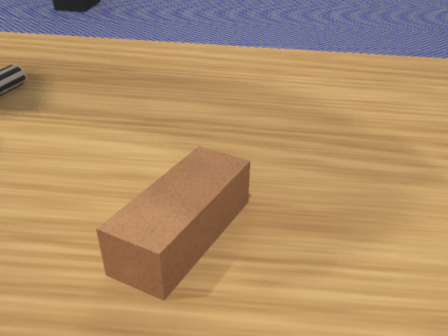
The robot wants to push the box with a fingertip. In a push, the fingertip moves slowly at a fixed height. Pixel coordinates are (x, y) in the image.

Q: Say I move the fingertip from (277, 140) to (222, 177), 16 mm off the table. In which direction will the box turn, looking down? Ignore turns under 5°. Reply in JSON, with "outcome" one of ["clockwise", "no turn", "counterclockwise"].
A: {"outcome": "no turn"}

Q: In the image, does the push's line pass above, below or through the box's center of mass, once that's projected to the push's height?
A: Through it

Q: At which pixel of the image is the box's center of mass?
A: (183, 213)
